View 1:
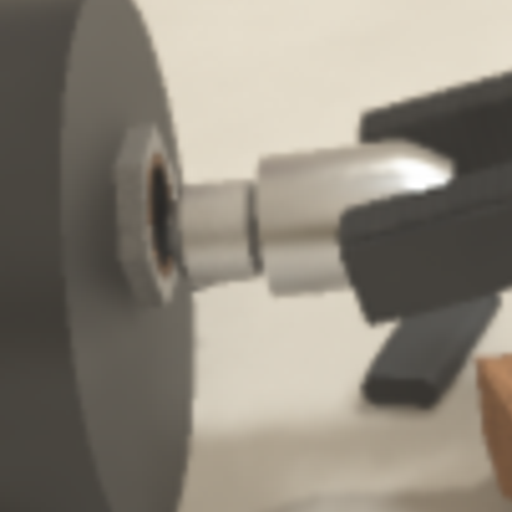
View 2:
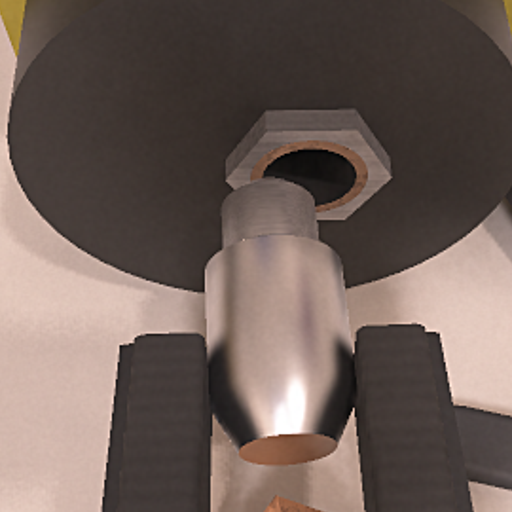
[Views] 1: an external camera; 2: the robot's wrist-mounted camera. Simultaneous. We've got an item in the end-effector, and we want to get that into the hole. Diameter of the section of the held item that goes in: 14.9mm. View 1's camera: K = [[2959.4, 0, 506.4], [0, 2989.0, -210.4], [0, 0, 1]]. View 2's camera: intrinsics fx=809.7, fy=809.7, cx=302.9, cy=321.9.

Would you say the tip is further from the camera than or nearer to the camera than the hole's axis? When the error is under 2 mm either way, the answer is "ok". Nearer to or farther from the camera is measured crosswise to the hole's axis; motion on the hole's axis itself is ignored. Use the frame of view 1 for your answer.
Nearer

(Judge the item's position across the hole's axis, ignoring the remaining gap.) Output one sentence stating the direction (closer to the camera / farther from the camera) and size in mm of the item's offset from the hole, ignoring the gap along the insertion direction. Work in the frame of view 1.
The item is 6.0 mm closer to the camera.

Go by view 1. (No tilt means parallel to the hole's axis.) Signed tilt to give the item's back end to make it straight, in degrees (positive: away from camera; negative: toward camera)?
-2°

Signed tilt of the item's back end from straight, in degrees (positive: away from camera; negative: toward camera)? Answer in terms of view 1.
+2°

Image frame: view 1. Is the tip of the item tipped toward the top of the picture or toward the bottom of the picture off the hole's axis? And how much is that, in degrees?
1 deg down

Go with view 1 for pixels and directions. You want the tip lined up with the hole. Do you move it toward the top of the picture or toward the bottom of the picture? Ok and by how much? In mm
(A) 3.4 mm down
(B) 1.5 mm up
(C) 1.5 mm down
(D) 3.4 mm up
D

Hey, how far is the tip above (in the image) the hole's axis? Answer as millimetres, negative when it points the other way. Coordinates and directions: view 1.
-3.4
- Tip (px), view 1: (175, 237)
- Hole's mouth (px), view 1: (161, 215)
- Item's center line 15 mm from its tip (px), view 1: (275, 225)
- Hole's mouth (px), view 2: (309, 179)
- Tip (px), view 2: (267, 197)
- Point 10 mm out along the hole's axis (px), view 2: (312, 230)
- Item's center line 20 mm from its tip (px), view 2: (276, 307)
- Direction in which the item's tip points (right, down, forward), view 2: [-0.09, -0.89, 0.45]
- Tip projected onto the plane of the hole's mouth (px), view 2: (266, 181)
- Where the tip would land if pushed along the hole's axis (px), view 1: (154, 239)
